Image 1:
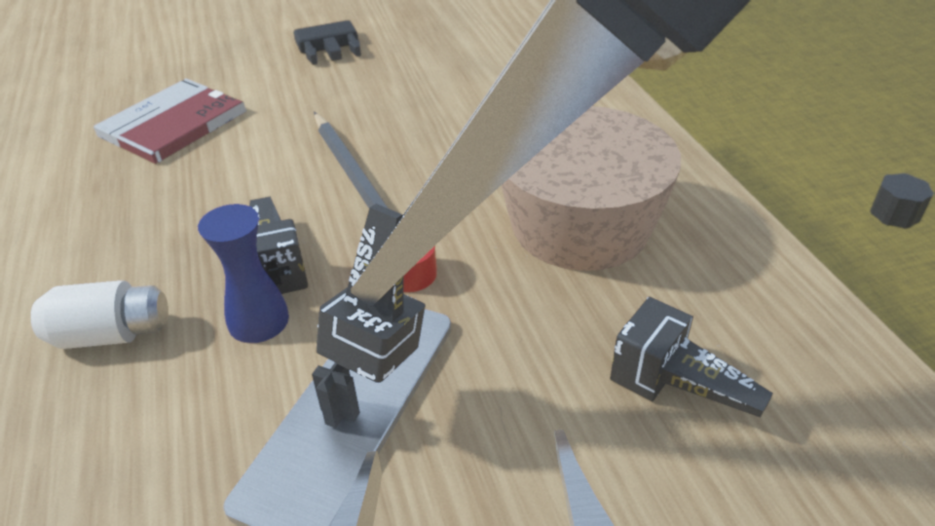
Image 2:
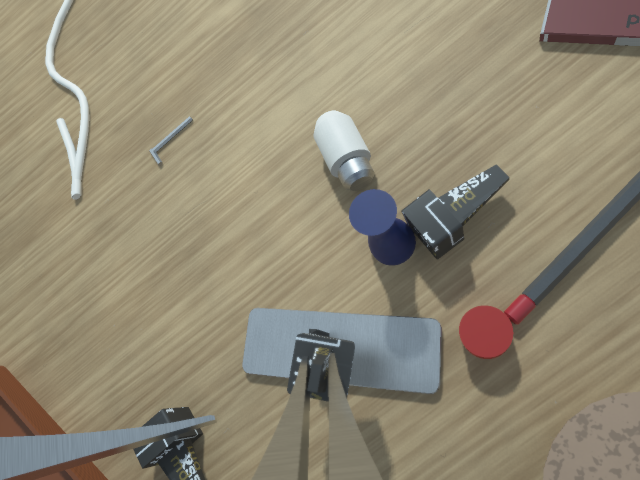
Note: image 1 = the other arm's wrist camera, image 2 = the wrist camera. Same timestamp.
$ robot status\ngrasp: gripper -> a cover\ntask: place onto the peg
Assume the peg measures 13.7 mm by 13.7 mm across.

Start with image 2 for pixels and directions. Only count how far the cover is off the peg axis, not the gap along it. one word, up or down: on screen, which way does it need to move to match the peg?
up
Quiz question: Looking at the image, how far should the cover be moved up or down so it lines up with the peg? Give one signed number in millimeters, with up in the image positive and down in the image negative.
+9 mm
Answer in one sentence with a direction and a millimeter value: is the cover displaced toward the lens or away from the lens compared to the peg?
It is displaced 10 mm toward the lens.
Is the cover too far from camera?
No
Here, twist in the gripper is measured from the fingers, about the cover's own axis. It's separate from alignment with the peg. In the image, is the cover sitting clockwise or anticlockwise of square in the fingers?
clockwise
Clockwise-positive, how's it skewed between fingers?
+16.5°
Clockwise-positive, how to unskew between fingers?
-16.5°
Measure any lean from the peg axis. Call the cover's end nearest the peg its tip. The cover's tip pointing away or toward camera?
away
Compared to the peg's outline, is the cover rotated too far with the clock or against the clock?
with
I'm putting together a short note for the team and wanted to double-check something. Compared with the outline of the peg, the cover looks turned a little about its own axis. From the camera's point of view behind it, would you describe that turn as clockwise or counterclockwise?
Clockwise
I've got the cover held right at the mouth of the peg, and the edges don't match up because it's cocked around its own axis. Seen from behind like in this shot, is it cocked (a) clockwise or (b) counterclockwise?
a
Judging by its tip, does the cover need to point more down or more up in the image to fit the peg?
down
